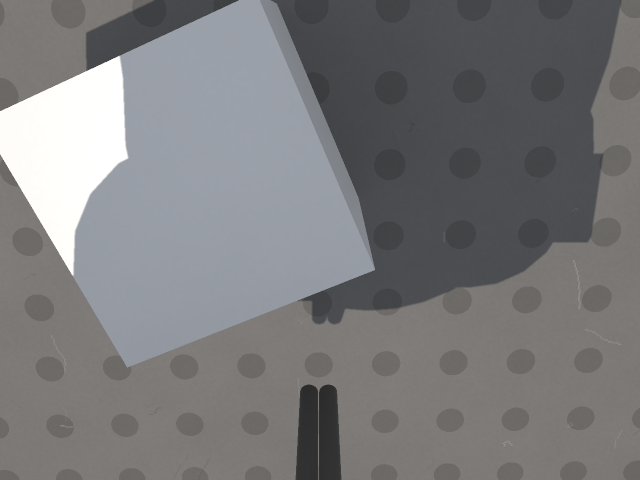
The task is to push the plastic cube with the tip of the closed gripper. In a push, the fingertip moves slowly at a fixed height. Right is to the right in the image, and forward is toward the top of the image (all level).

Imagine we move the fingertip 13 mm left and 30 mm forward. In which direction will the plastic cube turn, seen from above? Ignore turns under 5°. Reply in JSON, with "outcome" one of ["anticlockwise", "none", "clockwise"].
{"outcome": "none"}
